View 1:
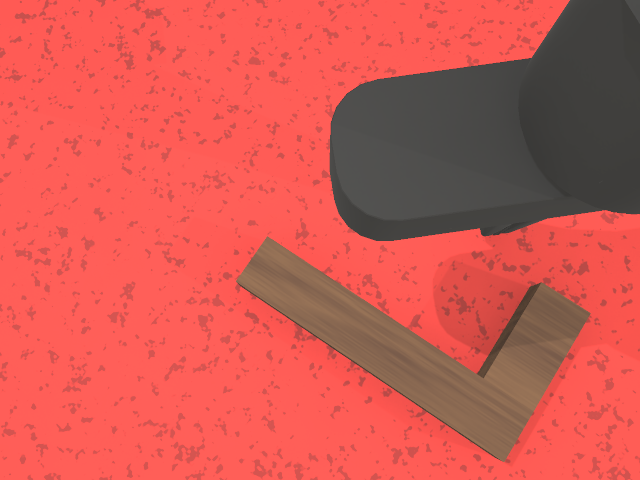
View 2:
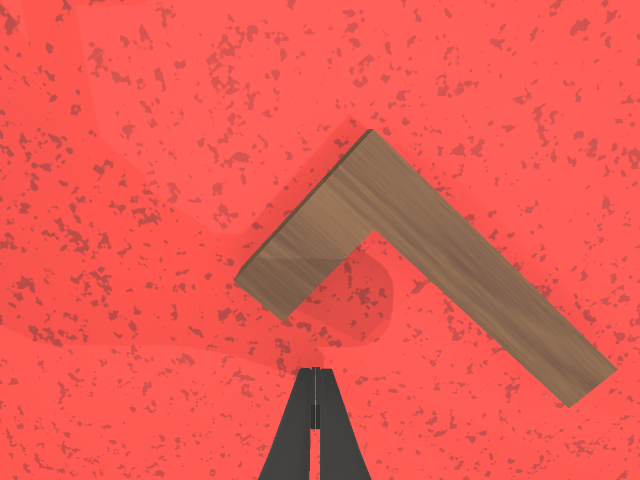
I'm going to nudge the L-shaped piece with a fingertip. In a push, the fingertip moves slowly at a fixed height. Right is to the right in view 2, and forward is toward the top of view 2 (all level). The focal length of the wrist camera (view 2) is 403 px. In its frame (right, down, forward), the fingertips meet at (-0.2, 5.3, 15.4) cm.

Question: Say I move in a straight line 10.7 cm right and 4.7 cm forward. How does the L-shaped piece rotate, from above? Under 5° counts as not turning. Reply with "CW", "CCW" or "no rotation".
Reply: CCW

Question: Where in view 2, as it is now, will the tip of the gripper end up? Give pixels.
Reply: (618, 261)

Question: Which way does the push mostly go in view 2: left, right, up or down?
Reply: right

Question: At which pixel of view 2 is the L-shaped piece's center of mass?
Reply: (428, 268)
